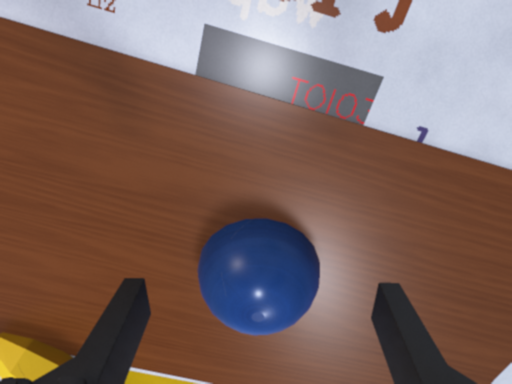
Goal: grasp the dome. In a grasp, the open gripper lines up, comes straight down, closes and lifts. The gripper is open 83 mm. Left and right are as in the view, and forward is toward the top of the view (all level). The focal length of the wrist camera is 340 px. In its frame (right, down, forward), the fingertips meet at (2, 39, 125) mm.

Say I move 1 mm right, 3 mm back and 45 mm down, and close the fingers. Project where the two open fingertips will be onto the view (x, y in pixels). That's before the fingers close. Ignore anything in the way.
(178, 234) and (348, 236)

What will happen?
It slips out as the fingers close.

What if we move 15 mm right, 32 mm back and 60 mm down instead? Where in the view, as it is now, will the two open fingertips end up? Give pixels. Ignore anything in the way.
(215, 261) and (362, 264)

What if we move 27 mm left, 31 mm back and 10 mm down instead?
(105, 332) and (294, 336)

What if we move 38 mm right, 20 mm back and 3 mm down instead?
(251, 331) and (461, 335)

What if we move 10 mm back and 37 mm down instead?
(174, 255) and (348, 258)
